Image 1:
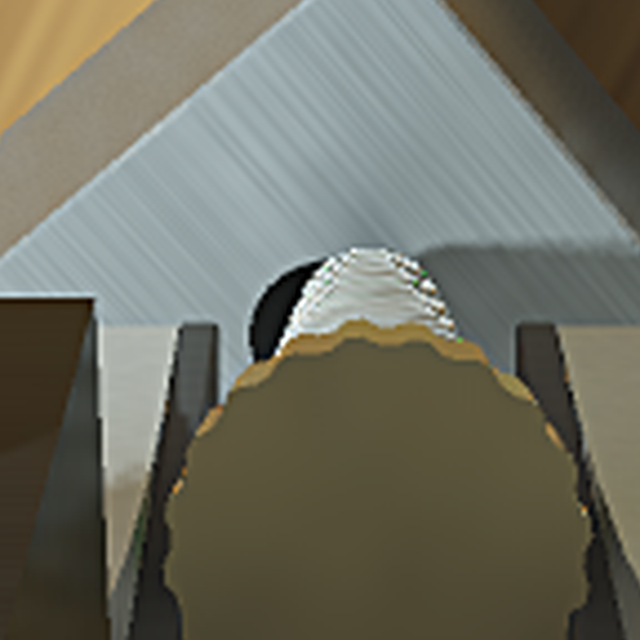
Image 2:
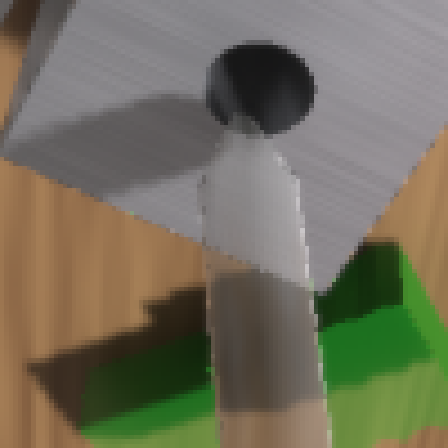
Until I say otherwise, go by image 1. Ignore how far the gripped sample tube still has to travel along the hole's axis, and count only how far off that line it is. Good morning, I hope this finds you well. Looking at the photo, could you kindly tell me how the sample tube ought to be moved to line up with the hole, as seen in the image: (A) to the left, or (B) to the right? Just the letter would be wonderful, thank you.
A

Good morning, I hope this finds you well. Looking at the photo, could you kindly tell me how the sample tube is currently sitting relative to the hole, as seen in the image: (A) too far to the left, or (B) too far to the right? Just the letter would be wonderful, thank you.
B

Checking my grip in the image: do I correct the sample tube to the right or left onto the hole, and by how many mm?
Left, 2.6 mm

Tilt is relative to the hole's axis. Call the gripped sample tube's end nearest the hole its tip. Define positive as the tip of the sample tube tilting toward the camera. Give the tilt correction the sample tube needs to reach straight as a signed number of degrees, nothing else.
16

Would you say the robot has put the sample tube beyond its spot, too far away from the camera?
No
